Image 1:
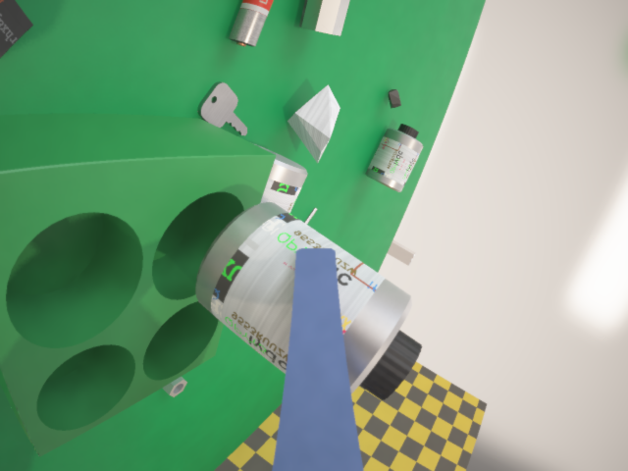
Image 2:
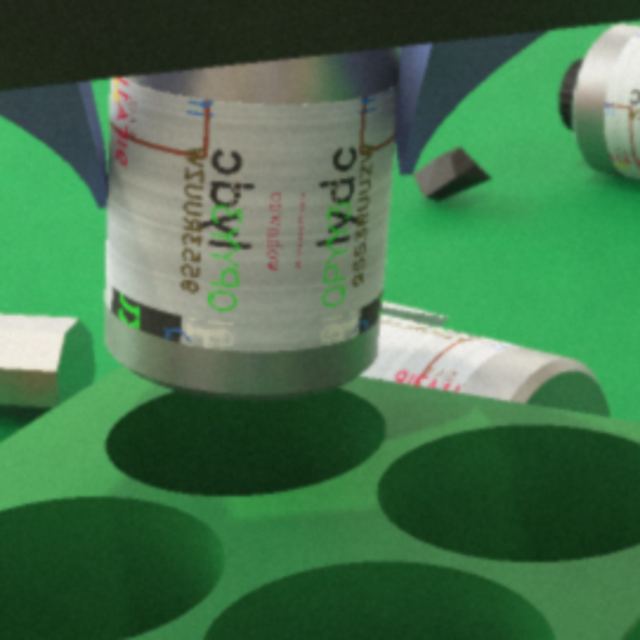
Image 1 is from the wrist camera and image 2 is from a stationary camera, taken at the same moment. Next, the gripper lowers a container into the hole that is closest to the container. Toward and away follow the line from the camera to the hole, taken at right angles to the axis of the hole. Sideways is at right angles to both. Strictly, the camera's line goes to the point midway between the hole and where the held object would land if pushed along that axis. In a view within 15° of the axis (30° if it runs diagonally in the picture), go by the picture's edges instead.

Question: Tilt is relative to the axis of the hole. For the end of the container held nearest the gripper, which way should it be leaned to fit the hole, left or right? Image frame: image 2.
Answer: left

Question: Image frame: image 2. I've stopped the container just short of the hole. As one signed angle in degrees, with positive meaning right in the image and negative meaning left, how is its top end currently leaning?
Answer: 7°

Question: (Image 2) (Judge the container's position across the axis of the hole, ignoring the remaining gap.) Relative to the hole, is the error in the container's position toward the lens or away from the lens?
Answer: Away from the lens

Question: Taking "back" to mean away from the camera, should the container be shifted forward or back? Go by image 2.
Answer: forward

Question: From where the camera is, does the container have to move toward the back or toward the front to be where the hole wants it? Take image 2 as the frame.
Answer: front
